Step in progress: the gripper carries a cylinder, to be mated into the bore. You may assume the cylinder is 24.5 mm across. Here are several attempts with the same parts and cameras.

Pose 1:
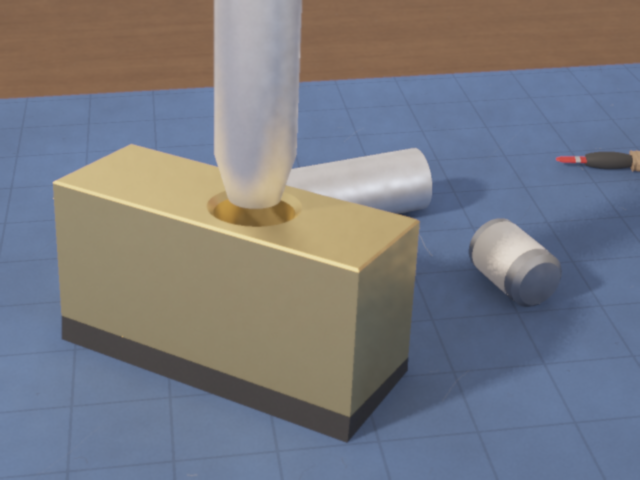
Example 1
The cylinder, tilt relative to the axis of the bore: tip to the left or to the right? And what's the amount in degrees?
0°

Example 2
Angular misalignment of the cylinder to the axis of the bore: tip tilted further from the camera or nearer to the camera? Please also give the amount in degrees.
0°
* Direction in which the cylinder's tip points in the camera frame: [-0.04, 0.90, 0.44]
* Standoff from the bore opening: 2.9 mm

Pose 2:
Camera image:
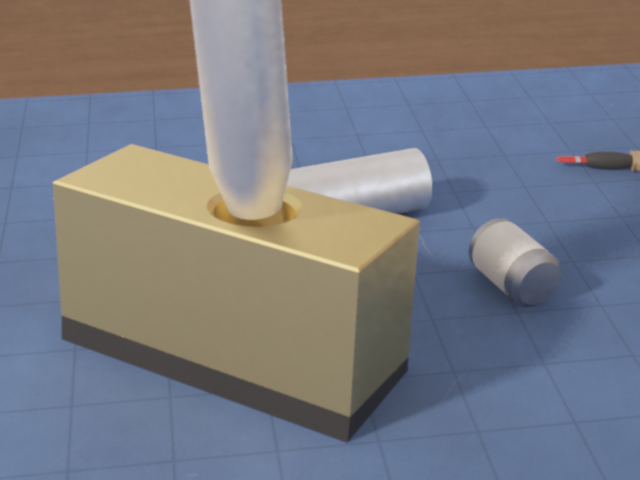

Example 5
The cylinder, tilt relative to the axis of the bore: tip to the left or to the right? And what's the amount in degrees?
Right, 6°

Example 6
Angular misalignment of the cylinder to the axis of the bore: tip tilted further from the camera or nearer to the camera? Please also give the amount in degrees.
Further, 5°
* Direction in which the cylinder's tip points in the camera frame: [0.05, 0.86, 0.51]
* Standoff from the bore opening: 2.7 mm

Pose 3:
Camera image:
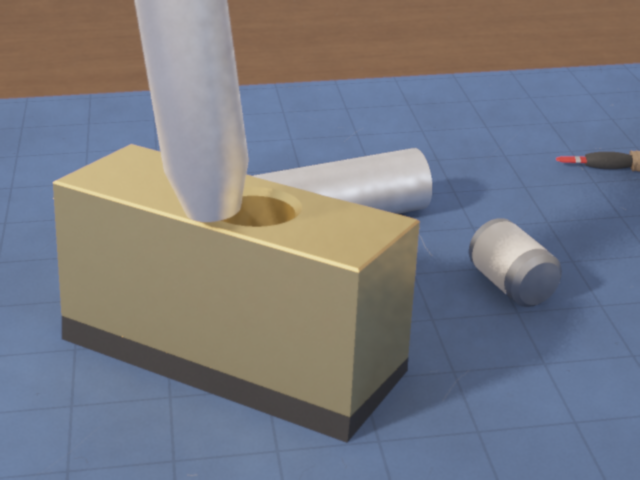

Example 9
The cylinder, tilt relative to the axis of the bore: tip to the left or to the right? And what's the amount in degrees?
Right, 8°

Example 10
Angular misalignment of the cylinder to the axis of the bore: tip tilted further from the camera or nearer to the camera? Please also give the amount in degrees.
Nearer, 1°
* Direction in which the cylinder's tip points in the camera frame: [0.10, 0.89, 0.44]
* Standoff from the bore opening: 3.8 mm

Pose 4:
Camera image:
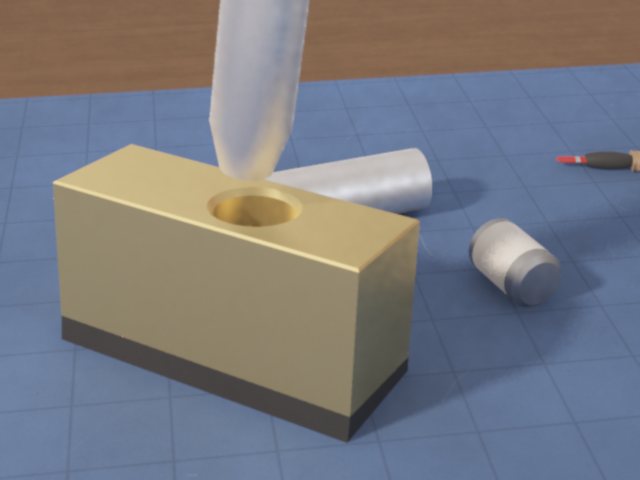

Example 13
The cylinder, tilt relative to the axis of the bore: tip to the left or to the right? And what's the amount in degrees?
Left, 5°

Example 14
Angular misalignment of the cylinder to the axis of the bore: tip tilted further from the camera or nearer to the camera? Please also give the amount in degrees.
Further, 3°
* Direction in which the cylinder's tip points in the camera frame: [-0.13, 0.87, 0.48]
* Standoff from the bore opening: 12.1 mm

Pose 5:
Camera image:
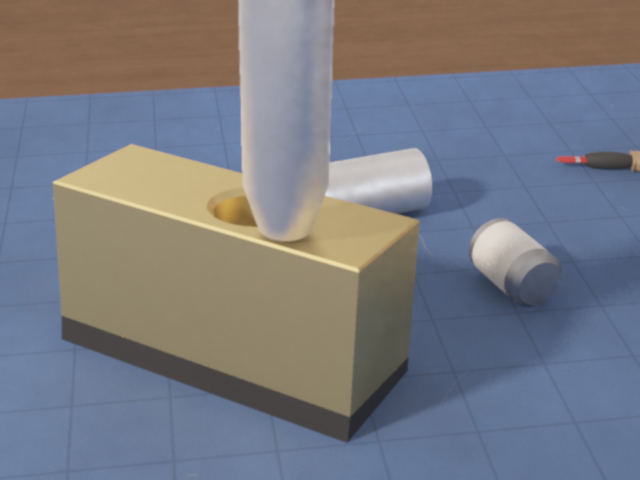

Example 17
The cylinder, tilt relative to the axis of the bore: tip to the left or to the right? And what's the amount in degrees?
Right, 1°

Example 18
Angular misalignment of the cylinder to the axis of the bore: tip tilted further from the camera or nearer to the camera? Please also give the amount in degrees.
Further, 8°
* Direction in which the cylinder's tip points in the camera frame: [-0.02, 0.83, 0.56]
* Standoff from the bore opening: 2.2 mm

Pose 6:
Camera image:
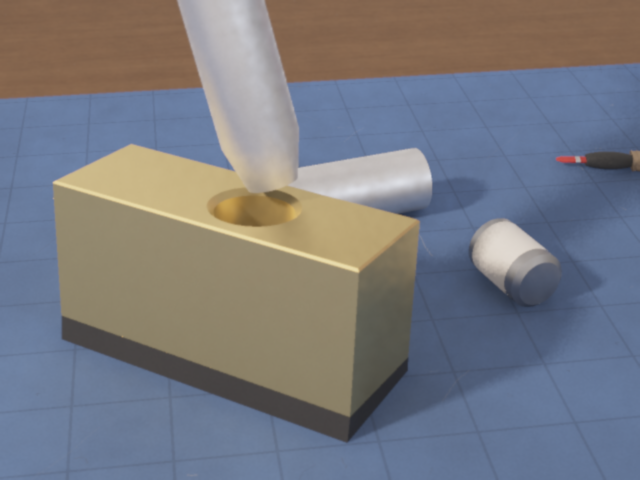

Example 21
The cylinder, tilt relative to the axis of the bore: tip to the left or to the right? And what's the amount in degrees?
Right, 17°

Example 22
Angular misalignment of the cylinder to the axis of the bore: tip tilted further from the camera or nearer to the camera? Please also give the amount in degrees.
Nearer, 8°
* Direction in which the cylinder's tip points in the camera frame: [0.25, 0.92, 0.31]
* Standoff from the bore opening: 4.3 mm

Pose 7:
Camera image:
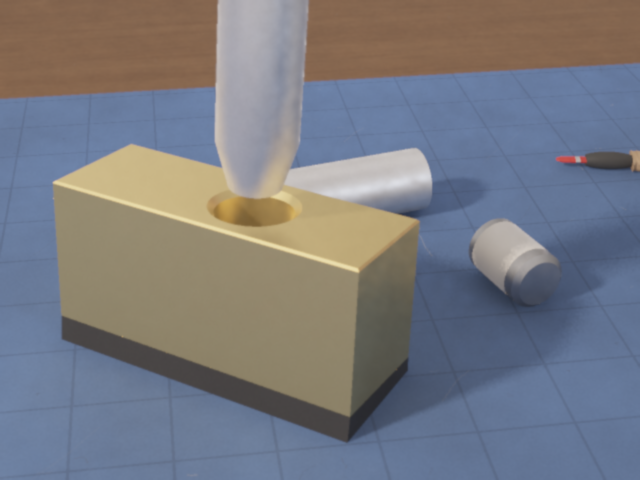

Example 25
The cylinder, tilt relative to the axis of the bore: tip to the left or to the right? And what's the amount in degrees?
Left, 1°

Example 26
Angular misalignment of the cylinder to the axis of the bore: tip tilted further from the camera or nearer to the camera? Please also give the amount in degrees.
Further, 2°
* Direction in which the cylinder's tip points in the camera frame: [-0.07, 0.88, 0.47]
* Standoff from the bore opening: 10.1 mm

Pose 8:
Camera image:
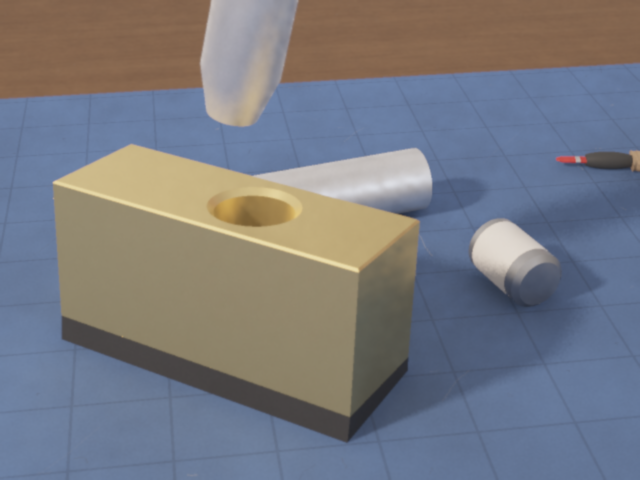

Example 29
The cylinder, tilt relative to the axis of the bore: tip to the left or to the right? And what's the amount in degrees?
Left, 10°

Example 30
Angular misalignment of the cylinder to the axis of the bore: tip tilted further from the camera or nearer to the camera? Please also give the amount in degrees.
Further, 6°
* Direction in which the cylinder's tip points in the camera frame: [-0.22, 0.83, 0.51]
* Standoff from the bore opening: 23.9 mm
